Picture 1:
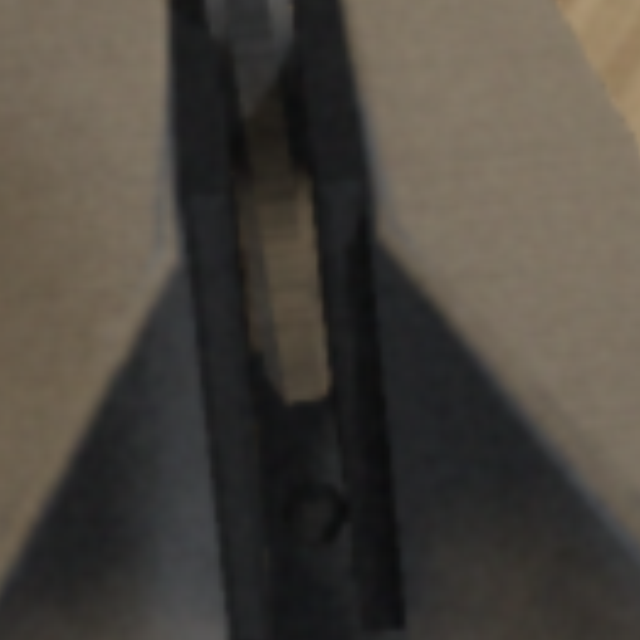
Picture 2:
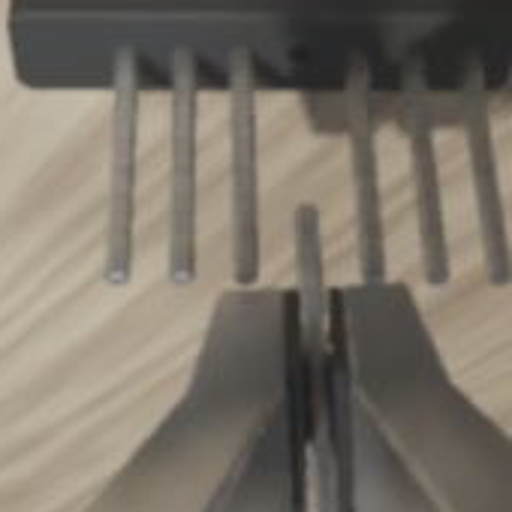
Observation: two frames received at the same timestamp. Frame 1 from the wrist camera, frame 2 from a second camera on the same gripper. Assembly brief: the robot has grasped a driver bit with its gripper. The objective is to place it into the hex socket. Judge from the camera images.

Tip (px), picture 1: (302, 373)
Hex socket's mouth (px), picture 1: (315, 513)
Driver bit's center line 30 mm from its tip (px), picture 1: (252, 29)
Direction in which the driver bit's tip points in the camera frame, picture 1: [0.09, 0.58, 0.81]
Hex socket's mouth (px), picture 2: (298, 54)
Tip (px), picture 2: (305, 207)
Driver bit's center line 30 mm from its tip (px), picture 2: (322, 449)
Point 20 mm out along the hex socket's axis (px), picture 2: (304, 175)
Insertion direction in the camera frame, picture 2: [-0.02, -0.79, 0.61]
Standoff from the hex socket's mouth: 24.8 mm
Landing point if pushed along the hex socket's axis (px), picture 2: (297, 54)
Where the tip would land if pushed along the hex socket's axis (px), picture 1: (317, 513)
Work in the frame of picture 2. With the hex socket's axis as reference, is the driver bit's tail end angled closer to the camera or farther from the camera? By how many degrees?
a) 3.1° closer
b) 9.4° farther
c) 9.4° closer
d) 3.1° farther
b
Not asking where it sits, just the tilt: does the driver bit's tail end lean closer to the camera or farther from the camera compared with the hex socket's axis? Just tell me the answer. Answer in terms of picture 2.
Farther
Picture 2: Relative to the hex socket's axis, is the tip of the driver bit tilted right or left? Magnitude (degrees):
Left, 0.9°
